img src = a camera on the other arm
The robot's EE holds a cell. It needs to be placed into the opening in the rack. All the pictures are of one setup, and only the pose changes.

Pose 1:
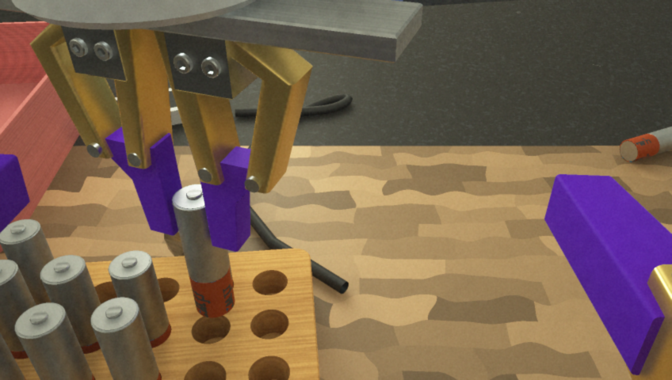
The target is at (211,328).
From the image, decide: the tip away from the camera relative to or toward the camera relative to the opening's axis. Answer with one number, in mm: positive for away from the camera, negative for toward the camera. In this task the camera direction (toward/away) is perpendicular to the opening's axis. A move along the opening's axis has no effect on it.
1
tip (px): (215,303)
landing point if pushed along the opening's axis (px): (219,323)
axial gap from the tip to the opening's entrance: 11 mm

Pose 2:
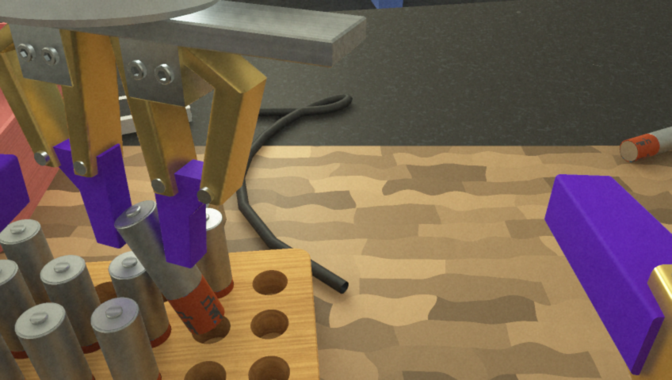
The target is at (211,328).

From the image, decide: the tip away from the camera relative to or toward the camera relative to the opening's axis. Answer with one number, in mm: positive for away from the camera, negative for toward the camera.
-5
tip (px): (207,319)
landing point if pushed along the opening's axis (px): (211,339)
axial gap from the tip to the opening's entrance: 11 mm

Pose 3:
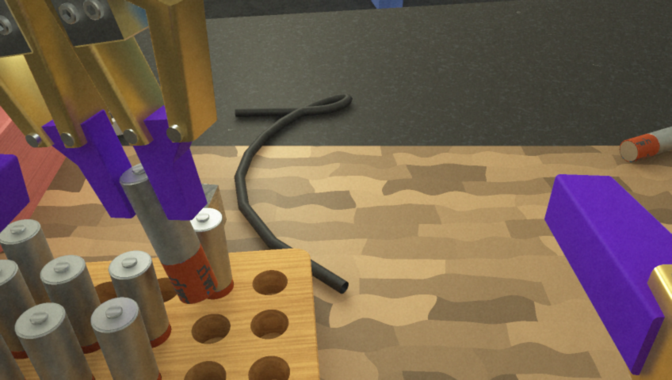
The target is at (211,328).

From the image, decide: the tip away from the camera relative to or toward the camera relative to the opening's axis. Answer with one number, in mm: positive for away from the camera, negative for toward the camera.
-2
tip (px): (198,290)
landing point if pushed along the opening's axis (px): (208,333)
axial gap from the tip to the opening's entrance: 23 mm

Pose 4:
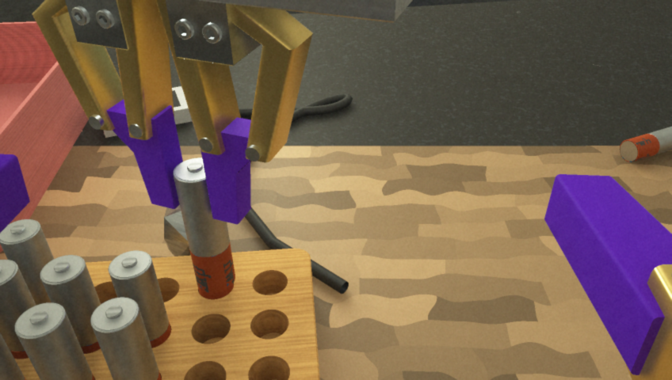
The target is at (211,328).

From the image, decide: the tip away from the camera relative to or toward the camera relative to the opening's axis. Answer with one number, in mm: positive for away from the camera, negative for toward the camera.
7
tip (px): (216,279)
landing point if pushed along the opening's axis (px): (222,311)
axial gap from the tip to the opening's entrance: 18 mm
